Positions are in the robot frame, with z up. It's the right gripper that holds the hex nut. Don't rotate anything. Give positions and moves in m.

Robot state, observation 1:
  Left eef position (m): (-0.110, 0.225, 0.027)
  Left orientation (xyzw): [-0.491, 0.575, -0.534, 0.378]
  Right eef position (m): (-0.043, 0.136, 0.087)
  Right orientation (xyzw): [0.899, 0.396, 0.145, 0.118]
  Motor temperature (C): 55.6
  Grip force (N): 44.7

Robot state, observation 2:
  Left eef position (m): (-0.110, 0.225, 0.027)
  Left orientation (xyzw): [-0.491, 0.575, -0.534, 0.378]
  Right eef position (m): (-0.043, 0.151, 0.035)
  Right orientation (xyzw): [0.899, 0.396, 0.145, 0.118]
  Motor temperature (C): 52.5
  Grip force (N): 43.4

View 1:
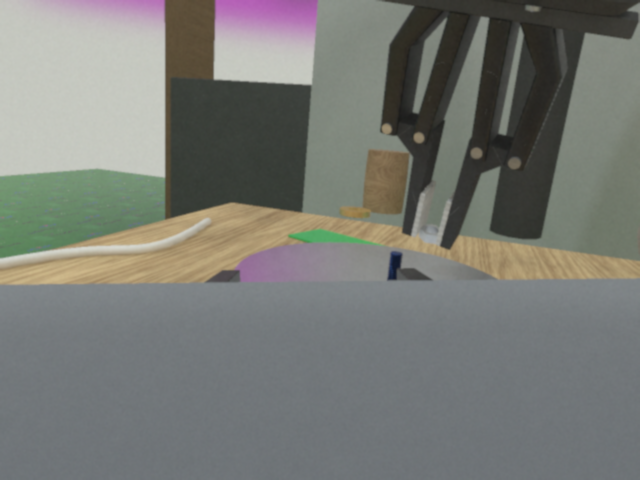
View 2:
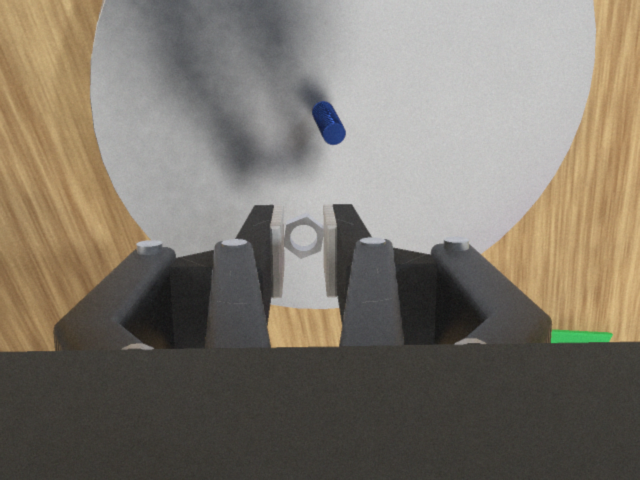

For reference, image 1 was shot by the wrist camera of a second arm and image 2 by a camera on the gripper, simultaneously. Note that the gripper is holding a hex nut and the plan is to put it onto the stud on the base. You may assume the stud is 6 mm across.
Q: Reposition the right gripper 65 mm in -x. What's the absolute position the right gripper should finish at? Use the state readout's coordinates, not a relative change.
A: (-0.108, 0.151, 0.035)

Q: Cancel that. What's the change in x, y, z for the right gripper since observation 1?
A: (0.000, 0.015, -0.052)

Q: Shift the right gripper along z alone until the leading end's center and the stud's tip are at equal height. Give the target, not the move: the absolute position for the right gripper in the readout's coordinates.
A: (-0.043, 0.151, 0.031)
